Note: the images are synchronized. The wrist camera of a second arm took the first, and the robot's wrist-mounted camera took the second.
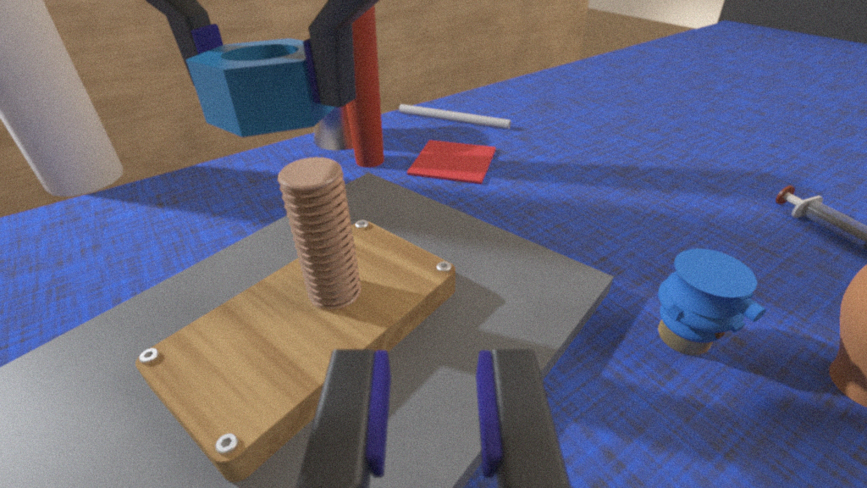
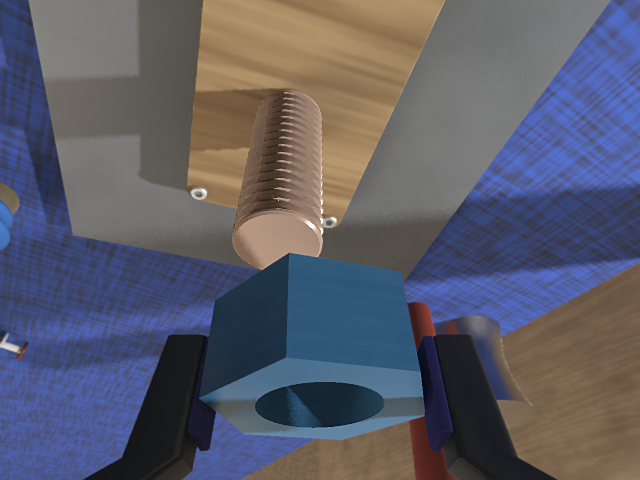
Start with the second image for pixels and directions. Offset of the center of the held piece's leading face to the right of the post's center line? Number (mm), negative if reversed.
10.3
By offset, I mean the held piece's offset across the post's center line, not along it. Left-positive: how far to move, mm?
10.3 mm
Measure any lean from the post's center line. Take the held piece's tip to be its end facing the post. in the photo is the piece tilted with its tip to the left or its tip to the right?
left
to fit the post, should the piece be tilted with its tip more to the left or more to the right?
right
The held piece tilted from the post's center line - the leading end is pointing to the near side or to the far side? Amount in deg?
near side, 2.3 deg
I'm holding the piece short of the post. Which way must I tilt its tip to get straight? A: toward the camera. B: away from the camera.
B
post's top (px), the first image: [310, 170]
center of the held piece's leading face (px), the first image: [274, 114]
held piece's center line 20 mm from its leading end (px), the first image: [260, 53]
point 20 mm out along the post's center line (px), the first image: [299, 118]
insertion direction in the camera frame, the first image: [0.02, 0.79, 0.61]
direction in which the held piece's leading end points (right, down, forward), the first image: [0.03, 0.82, 0.57]
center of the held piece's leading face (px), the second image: [317, 313]
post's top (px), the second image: [277, 245]
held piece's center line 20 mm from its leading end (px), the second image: [319, 405]
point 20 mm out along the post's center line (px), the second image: [270, 311]
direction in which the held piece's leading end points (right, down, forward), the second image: [-0.03, -0.75, 0.66]
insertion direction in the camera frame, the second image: [0.00, -0.72, 0.69]
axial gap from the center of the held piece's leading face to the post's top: 20.3 mm
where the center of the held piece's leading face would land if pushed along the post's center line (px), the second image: [317, 245]
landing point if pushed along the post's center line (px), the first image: [287, 166]
